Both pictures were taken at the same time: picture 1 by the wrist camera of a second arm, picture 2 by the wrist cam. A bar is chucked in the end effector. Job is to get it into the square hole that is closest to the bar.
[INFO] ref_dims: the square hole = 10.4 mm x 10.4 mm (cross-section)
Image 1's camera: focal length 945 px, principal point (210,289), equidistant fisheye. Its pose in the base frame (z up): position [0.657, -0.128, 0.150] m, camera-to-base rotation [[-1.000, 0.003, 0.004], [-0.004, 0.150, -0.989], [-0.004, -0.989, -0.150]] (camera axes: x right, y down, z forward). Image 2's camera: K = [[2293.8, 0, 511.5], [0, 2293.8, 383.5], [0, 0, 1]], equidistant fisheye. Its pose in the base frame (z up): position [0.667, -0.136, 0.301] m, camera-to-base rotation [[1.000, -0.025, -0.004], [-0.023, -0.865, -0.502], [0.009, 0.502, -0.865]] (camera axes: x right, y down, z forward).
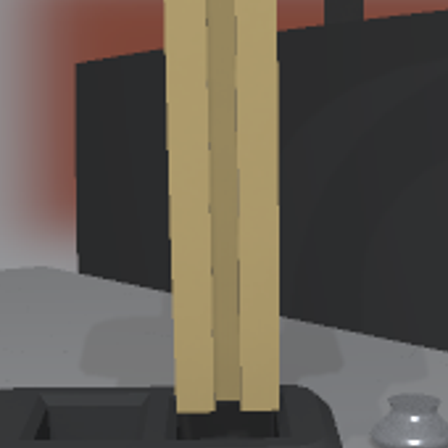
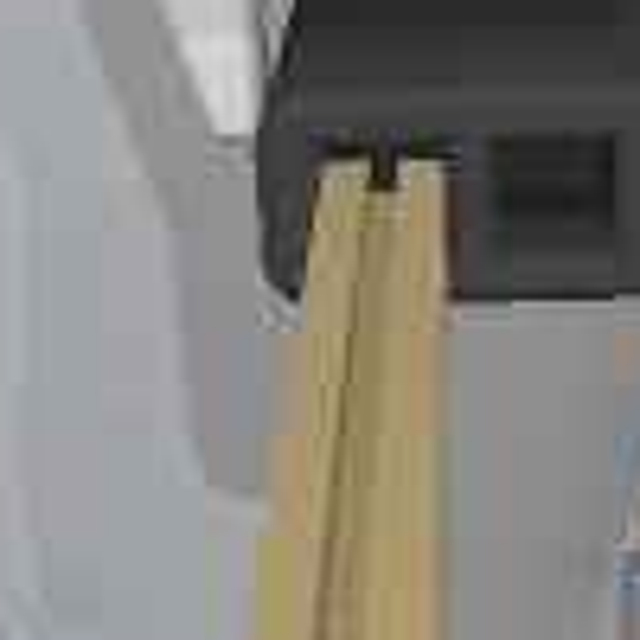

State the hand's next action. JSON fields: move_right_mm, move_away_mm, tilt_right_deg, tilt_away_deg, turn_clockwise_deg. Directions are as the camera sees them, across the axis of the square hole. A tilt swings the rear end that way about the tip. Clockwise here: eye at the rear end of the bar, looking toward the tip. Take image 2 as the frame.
{"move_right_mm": 0.0, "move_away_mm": 0.0, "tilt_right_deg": 0, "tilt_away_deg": 0, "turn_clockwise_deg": 0}
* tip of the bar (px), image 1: (226,392)
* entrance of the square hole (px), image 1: (227,413)
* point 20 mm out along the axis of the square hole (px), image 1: (224,224)
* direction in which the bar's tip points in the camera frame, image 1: [0.02, 0.96, 0.27]
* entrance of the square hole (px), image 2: (387,207)
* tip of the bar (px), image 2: (386,216)
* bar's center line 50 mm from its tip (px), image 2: (365,464)
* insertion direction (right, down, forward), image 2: [-0.02, -0.39, 0.92]
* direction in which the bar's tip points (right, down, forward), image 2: [-0.02, -0.39, 0.92]
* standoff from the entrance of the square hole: 2.4 mm
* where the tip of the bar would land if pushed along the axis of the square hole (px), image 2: (387,207)
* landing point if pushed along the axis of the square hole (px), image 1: (227,413)
